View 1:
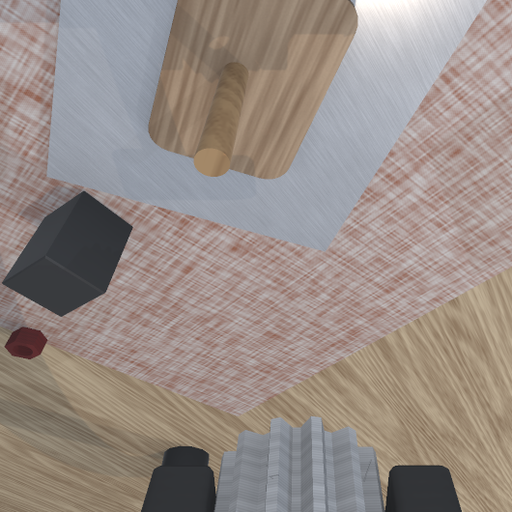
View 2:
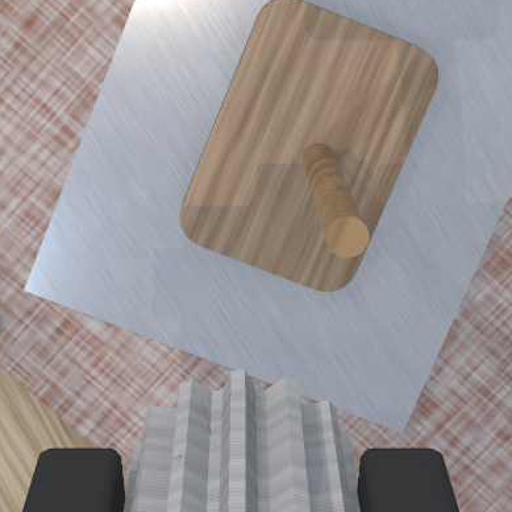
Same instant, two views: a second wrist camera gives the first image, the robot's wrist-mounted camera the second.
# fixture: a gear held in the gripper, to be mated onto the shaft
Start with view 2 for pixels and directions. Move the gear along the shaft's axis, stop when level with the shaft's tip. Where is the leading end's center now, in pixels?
(241, 204)
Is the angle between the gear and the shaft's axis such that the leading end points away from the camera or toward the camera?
toward
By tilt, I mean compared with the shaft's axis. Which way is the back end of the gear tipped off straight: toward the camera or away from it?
The back end is tipped away from the camera.
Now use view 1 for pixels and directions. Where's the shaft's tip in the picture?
(211, 162)
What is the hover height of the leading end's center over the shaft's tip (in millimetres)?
71.9 mm
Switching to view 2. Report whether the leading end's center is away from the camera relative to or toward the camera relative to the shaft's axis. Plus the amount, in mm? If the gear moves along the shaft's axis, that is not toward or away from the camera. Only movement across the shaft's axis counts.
toward, 13.1 mm
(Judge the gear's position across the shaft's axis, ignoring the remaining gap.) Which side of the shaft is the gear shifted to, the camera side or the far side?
The camera side, 13.1 mm.
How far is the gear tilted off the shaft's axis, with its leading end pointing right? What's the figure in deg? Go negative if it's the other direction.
+3
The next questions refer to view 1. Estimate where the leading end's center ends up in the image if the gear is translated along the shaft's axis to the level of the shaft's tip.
(300, 184)
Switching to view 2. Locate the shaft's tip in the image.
(347, 237)
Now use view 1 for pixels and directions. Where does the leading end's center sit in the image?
(299, 470)
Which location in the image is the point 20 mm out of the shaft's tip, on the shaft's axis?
(198, 212)
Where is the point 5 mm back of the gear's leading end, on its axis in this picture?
(299, 505)
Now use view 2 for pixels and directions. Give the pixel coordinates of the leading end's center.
(243, 451)
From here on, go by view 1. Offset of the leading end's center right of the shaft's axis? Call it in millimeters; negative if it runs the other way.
+26.5
